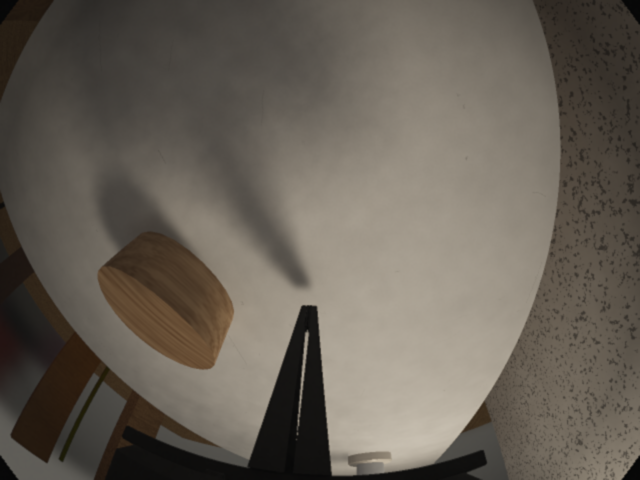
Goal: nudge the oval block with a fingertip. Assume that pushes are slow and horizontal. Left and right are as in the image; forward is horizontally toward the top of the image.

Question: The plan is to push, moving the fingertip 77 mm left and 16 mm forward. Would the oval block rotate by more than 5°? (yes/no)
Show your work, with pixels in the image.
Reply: The push goes from [309, 308] to [172, 275].
In the image, it goes mostly left.
The center of mass is at [167, 302]. Projected to the push's height, it's at [175, 292].
The push's line passes above the center of mass.
Pushing left, above the center of mass, turns it counterclockwise.
Answer: yes

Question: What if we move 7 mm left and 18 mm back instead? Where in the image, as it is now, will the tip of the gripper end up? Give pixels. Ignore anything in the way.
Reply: [297, 329]
